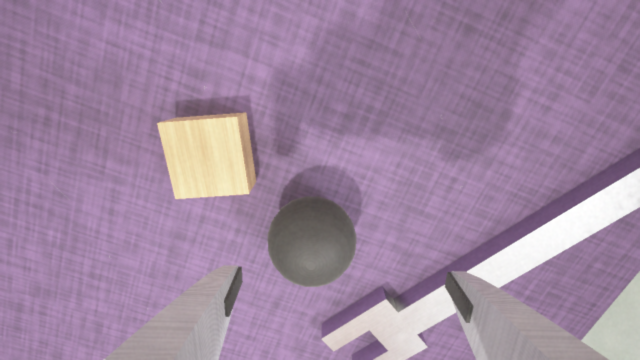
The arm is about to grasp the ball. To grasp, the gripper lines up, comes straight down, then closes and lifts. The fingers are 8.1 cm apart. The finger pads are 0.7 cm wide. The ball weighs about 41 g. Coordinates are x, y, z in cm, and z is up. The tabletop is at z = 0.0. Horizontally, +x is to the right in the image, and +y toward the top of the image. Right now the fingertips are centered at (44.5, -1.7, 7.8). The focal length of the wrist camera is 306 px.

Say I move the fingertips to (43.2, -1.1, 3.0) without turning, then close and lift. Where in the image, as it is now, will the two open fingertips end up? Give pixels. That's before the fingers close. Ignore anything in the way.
(236, 209) and (387, 213)

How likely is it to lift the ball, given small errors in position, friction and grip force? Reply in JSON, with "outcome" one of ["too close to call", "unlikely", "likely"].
{"outcome": "too close to call"}

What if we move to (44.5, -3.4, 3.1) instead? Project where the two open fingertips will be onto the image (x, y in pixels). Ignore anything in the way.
(264, 248) and (409, 252)

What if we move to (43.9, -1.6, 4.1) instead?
(246, 228) and (405, 232)

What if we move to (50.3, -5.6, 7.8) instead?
(381, 349) and (565, 354)

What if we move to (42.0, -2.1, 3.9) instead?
(212, 235) and (367, 239)
